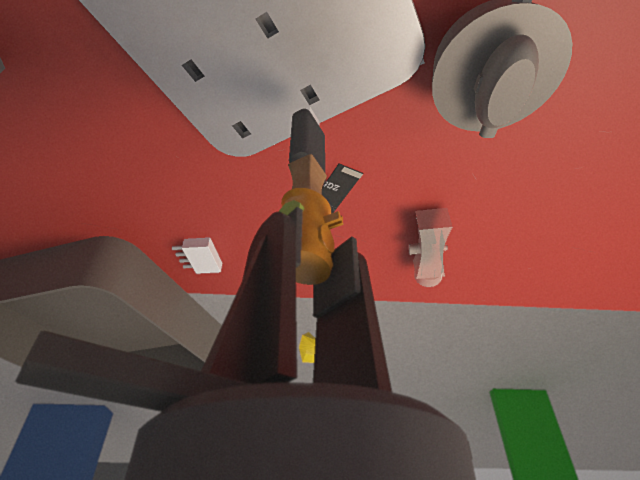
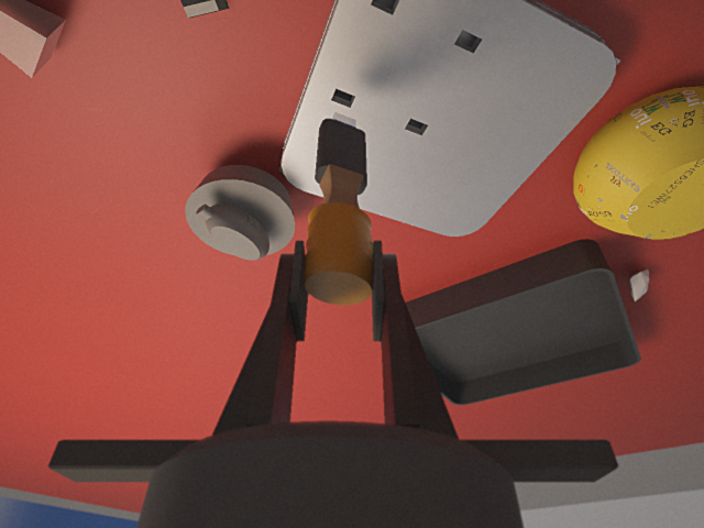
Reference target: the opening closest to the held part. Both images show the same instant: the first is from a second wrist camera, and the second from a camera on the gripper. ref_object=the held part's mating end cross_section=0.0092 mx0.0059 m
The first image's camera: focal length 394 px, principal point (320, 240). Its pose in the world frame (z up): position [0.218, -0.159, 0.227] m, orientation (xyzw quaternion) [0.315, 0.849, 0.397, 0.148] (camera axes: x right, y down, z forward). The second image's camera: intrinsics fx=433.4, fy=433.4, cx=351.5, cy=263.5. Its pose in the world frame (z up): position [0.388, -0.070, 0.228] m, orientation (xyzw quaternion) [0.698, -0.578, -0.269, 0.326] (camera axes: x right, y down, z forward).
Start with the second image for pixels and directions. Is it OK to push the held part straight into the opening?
Yes. It's lined up and straight, so slide it straight in.

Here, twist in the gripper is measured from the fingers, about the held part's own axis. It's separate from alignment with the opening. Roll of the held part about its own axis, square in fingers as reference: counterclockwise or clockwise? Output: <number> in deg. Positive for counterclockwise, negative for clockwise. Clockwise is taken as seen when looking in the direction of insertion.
-23

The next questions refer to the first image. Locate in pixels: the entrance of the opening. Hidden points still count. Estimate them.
(310, 95)

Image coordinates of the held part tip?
(309, 116)

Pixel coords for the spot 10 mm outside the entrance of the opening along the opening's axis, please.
(309, 106)

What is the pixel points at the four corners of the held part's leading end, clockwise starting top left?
(299, 111), (309, 106), (319, 121), (308, 125)

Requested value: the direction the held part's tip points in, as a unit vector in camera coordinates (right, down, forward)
[0.00, -0.77, 0.64]

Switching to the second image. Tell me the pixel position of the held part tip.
(342, 121)

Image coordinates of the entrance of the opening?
(343, 98)

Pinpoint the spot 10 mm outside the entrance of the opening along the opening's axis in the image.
(343, 110)

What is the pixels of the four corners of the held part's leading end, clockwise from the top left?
(335, 111), (355, 119), (349, 130), (330, 123)

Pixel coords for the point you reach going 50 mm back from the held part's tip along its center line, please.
(340, 202)

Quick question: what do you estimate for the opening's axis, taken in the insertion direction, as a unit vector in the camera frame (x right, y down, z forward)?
[0.00, -0.77, 0.64]

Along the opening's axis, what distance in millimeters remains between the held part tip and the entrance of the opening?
18.4 mm

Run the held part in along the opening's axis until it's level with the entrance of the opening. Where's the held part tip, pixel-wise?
(343, 98)

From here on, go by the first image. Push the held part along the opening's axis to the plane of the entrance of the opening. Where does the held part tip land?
(310, 95)
